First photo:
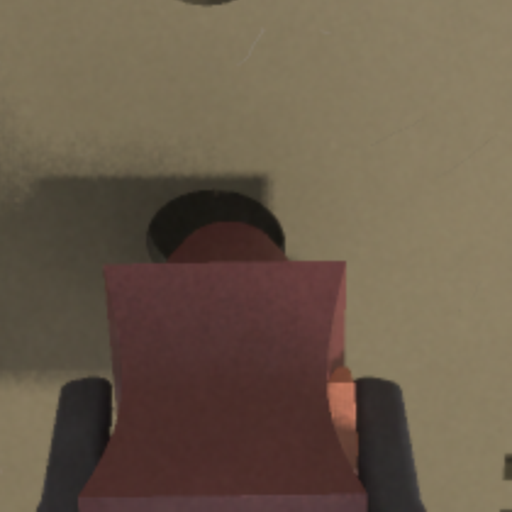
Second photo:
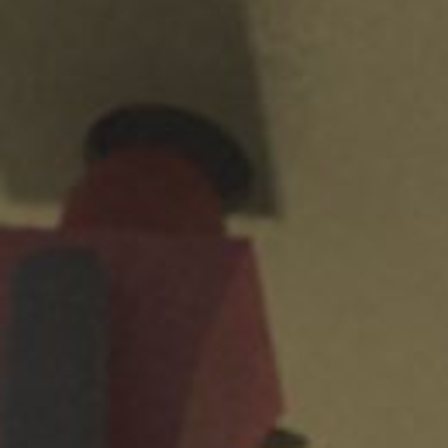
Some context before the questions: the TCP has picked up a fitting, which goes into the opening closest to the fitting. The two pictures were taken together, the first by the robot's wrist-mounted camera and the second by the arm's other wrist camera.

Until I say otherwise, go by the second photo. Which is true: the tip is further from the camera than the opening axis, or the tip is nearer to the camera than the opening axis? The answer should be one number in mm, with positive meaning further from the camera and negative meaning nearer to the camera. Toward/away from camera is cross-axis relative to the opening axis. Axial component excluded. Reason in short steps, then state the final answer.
The second photo: tip at (154, 189), opening at (167, 167)
The first photo: tip at (228, 259), opening at (215, 243)
Let g be the gap along the axis, d the offset away from the second photo's camera, and s the offset to the right in the second photo
s ≈ -0.5 mm
In the second photo it looks 2.2 mm out along the axis: 0.75 g + 0.67 d = 2.2
In the first photo it looks 1.5 mm across the axis (right is positive): 0.96 d + 0.28 s = 1.5
Solving: g = 1.4 mm, d = 1.7 mm
=> 1.7
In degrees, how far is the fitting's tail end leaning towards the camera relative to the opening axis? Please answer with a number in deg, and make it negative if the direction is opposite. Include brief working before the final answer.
Tip at (154, 189)
10 mm back along its center line: (131, 277)
If it were straight, that would be at (129, 274)
The difference has a component of 2.3 px further from the camera
At about 7.14 px/mm, that's 2.3 / 7.14 = 0.3 mm
Its tail end leans asin(0.3 / 10) = 2° that way, so its tip points nearer to the camera
=> -2
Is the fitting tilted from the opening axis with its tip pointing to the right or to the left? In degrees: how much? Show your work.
Tip at (154, 189)
10 mm back along its center line: (131, 277)
If it were straight, that would be at (129, 274)
The difference has a component of 2.6 px to the right
At about 11.66 px/mm, that's 2.6 / 11.66 = 0.2 mm
Its tail end leans asin(0.2 / 10) = 1° that way, so its tip points to the left
=> 1° left
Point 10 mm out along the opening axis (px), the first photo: (211, 308)
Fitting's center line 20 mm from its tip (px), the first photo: (227, 398)
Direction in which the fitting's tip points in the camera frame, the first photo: [0.00, -0.50, 0.86]
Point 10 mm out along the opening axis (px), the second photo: (142, 252)
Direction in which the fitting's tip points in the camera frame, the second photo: [0.20, -0.83, 0.52]
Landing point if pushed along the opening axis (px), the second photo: (158, 178)
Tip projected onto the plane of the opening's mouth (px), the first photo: (229, 250)
